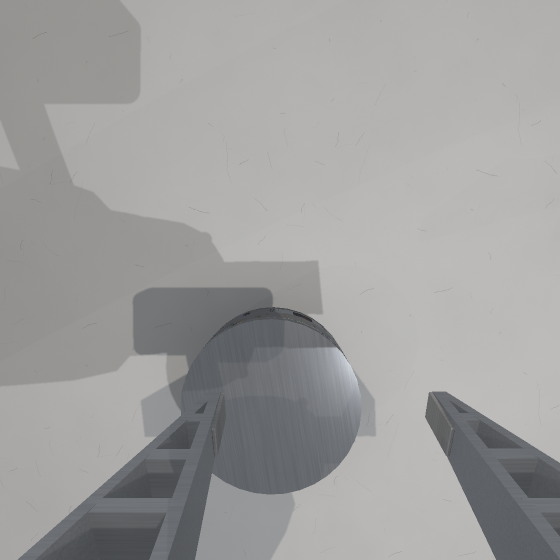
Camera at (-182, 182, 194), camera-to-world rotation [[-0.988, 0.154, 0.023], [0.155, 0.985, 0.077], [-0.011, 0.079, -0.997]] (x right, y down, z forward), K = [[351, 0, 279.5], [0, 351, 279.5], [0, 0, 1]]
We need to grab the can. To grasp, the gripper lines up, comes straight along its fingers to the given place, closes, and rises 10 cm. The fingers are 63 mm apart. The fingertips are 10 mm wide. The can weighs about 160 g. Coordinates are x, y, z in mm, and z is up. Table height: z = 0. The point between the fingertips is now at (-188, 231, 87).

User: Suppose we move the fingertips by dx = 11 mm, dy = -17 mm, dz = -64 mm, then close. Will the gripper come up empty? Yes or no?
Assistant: Yes
